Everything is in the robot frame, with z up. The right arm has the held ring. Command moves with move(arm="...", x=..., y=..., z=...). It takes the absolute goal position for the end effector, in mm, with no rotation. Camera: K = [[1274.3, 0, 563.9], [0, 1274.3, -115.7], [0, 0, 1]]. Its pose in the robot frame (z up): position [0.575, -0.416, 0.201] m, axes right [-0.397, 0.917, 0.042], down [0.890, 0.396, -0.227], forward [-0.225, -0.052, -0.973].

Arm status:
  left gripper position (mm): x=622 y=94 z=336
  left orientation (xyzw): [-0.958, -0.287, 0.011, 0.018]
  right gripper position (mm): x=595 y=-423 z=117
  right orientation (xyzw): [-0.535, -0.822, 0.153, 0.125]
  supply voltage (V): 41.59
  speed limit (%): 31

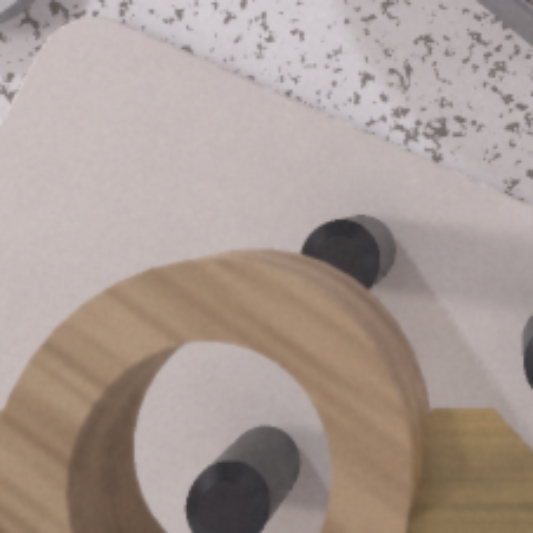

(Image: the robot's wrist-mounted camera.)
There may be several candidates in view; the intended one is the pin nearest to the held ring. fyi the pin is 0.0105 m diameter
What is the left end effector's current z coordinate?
336
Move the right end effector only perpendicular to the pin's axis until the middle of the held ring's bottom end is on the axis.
move(arm="right", x=593, y=-431, z=117)
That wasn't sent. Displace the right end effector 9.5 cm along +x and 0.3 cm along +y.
move(arm="right", x=690, y=-420, z=117)
